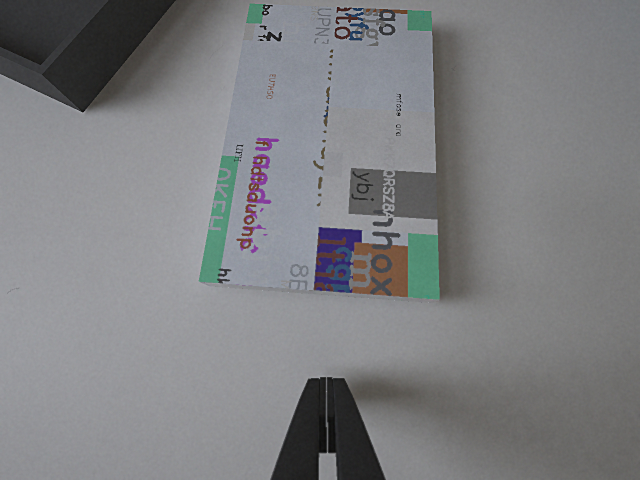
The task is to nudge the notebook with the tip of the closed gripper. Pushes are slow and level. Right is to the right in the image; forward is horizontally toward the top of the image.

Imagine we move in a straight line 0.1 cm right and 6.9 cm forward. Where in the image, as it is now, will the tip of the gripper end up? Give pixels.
(327, 223)

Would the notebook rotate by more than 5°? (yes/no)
no

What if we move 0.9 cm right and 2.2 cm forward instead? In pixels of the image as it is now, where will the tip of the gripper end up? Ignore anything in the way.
(347, 333)
